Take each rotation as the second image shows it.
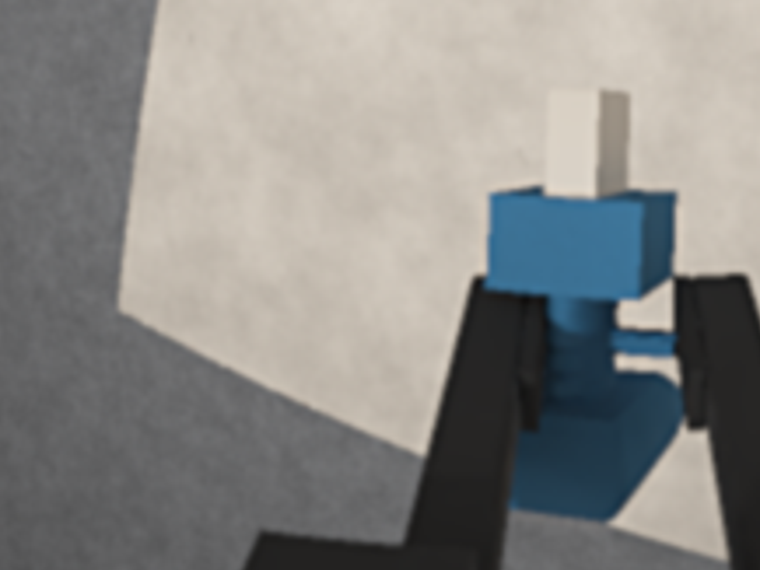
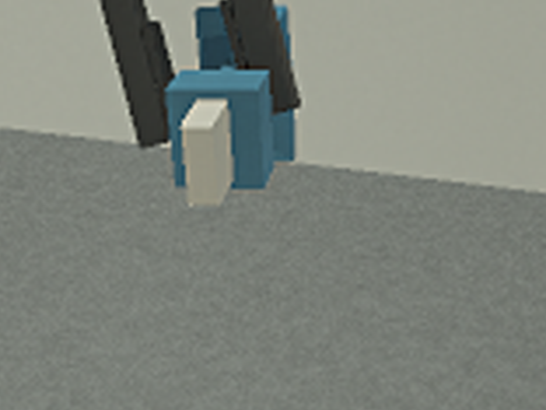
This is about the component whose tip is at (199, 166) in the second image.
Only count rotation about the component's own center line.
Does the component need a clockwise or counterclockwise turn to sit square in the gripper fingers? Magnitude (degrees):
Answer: Counterclockwise, 15°

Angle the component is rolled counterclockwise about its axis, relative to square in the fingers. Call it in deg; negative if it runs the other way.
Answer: -15
